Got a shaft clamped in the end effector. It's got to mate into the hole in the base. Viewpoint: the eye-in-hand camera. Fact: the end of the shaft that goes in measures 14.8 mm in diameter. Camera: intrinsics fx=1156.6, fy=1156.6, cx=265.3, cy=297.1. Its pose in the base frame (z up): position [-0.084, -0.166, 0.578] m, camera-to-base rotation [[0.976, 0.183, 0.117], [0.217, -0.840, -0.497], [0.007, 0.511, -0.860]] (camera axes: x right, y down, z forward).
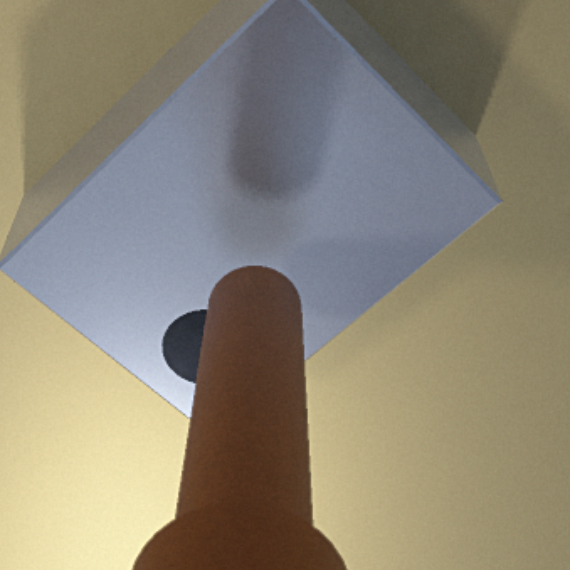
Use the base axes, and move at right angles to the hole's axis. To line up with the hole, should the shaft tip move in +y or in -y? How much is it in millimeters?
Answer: -y, 18.1 mm
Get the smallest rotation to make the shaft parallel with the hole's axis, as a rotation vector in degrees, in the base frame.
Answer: [9, 3, 0]
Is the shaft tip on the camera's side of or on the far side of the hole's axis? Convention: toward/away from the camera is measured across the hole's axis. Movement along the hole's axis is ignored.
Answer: camera's side
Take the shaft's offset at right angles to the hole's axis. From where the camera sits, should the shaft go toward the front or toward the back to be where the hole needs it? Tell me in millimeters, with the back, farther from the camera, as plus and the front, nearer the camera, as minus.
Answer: +17.0 mm
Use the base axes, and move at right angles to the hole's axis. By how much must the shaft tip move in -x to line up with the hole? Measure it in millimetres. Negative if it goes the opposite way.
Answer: 4.7
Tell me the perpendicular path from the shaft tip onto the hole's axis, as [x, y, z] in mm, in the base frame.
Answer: [-4.7, -18.1, 0.0]
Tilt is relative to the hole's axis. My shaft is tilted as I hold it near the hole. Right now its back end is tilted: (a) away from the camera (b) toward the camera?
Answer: b
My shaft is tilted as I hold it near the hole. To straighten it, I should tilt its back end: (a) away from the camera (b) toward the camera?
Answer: a
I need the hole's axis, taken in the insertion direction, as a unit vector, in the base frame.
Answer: [0.00, 0.00, -1.00]
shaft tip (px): x=254, y=309
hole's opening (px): x=206, y=347
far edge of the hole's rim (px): x=206, y=384
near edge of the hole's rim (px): x=207, y=309
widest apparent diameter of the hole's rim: 90 px
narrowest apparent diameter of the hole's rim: 75 px
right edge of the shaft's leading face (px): x=301, y=311
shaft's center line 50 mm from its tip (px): x=246, y=467
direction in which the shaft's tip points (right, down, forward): [0.01, -0.36, 0.93]
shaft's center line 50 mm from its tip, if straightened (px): x=254, y=527
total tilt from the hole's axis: 10 deg
